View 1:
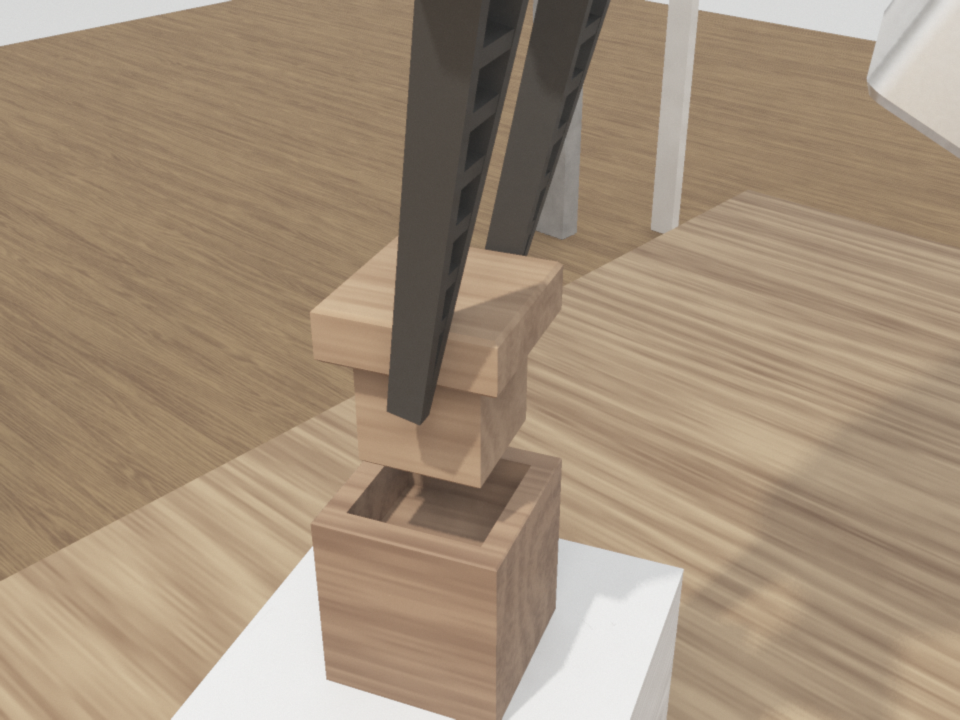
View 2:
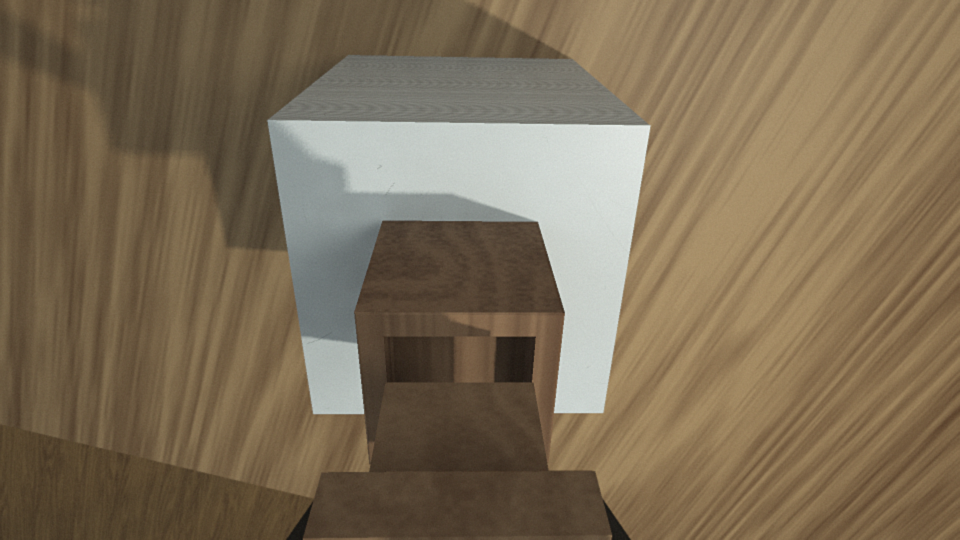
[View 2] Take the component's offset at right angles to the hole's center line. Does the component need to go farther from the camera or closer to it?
Farther from the camera, by 1 mm.
